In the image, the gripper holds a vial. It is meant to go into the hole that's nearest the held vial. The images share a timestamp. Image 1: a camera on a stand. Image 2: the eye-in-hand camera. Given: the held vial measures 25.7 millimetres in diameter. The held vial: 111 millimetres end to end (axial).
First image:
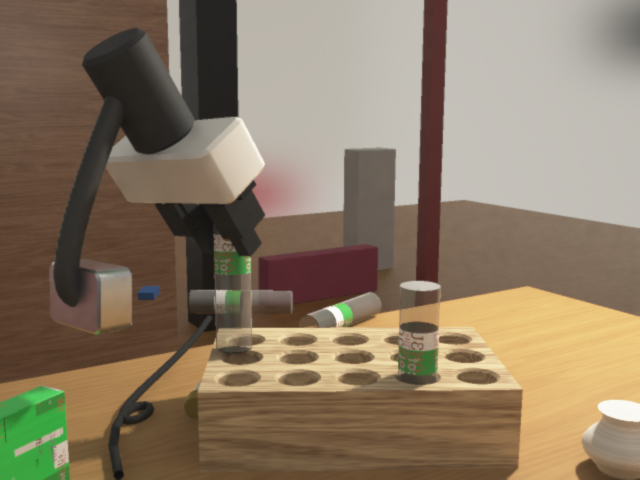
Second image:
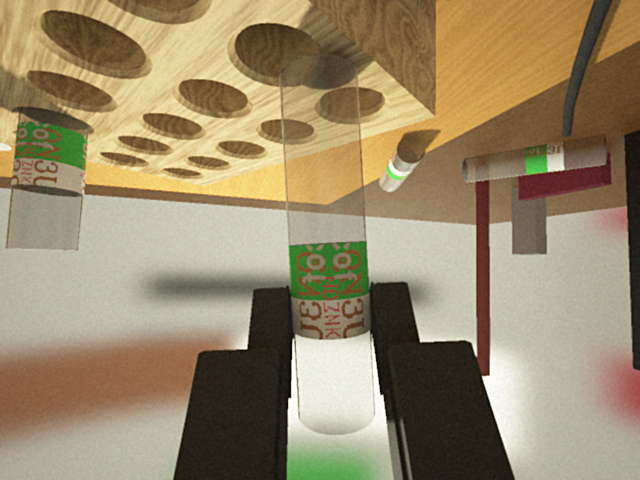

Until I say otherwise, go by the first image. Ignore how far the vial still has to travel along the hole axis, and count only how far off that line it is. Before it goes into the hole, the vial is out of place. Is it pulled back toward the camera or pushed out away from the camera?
Pushed out

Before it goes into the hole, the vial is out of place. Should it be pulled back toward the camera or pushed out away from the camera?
Pulled back

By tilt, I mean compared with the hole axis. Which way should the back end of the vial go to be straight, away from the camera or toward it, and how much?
Toward the camera, 6 degrees.

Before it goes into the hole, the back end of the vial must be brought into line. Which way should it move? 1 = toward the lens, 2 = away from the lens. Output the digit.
1

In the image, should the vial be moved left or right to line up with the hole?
Right

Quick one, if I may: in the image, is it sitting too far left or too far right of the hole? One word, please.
left

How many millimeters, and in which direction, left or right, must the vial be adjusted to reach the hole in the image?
5 mm, right
